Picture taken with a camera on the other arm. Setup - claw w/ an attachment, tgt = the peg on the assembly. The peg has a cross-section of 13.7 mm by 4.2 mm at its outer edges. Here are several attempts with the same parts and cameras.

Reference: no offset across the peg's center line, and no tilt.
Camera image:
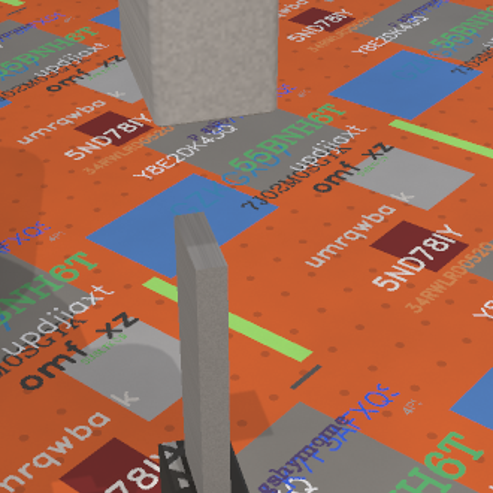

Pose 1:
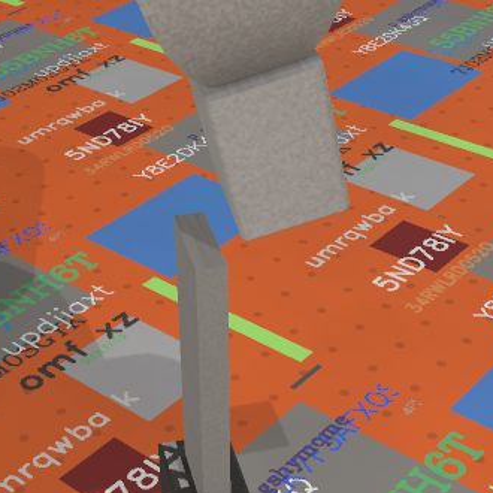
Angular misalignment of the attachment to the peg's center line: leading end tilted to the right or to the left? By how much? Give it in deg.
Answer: 12° right
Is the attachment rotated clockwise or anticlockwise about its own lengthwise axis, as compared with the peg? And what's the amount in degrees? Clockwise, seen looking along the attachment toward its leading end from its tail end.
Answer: 3° clockwise
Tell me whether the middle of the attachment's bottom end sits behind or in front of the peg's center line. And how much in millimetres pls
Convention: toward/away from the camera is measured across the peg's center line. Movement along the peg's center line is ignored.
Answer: 5.5 mm behind
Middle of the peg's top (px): [199, 239]

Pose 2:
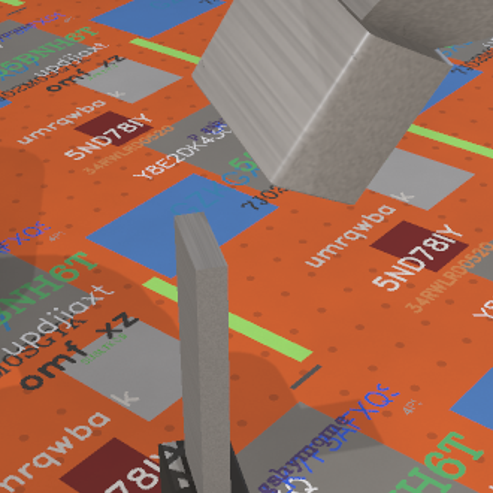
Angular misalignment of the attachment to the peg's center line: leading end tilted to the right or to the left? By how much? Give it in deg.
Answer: 30° left
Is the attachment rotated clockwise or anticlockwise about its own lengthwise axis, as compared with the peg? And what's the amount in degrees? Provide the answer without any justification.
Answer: 14° anticlockwise
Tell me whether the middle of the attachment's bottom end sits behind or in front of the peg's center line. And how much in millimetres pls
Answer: 0.1 mm in front
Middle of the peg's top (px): [199, 239]

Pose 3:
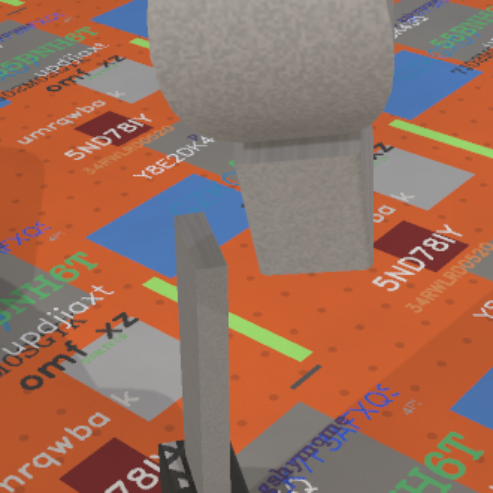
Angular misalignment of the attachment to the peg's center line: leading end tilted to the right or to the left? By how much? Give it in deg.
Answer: 9° right
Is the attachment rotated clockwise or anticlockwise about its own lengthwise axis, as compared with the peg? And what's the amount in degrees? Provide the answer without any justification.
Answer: 20° clockwise
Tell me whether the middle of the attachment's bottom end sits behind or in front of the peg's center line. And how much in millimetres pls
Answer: 1.9 mm behind
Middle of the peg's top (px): [199, 239]

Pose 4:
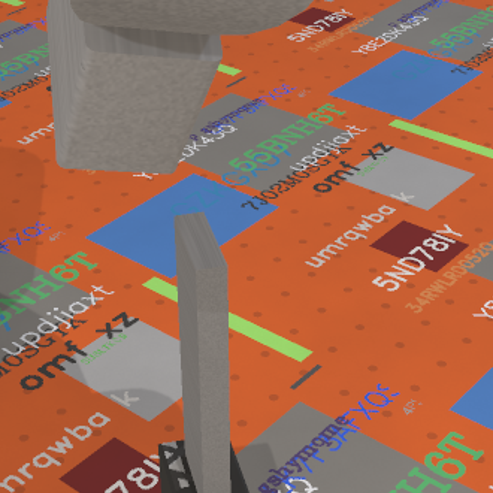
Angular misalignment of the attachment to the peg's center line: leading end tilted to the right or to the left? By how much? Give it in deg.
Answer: 15° left
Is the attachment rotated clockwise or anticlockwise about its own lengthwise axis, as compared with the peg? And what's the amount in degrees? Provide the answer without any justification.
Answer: 3° clockwise
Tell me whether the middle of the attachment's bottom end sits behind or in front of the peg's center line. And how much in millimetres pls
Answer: 0.9 mm in front
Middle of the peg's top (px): [199, 239]

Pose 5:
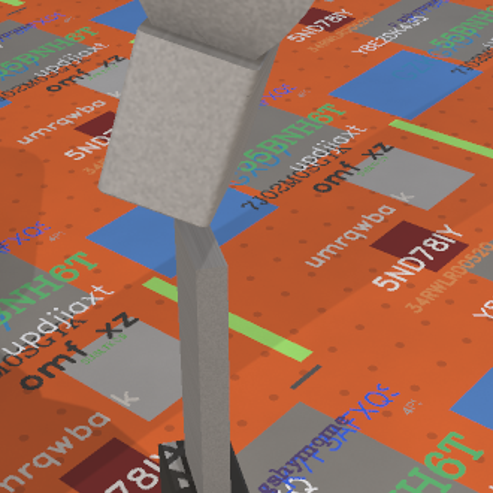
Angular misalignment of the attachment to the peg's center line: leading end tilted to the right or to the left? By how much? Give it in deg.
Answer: 17° left
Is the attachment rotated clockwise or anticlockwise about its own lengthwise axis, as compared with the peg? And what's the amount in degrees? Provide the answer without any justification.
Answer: 26° clockwise
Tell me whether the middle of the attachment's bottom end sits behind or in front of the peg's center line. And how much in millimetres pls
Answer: 0.4 mm in front
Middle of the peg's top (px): [199, 239]

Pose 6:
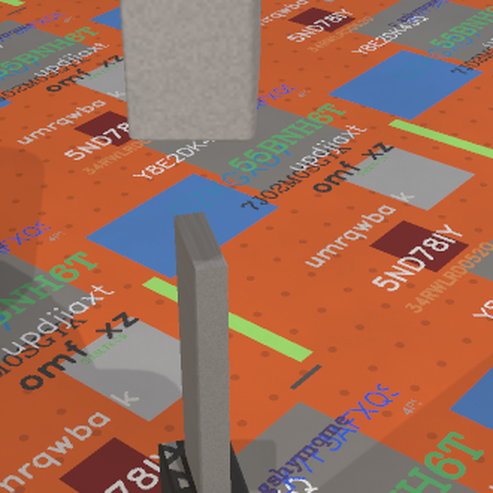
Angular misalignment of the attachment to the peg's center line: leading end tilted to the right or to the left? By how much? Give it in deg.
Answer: 0°
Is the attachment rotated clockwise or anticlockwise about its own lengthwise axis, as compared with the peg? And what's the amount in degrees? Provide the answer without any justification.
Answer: 17° clockwise
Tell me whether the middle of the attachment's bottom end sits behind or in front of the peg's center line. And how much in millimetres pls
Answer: 2.3 mm in front
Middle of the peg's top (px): [199, 239]

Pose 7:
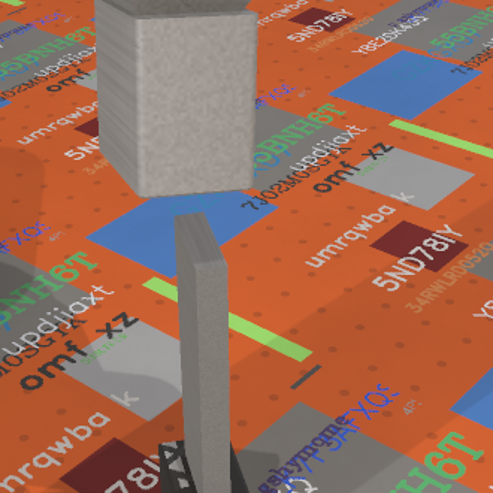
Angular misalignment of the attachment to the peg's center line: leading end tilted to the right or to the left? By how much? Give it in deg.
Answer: 2° left
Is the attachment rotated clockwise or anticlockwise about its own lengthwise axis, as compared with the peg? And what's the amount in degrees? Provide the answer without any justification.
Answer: 4° anticlockwise
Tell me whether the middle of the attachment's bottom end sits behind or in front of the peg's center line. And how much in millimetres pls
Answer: 1.1 mm in front
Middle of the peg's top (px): [199, 239]
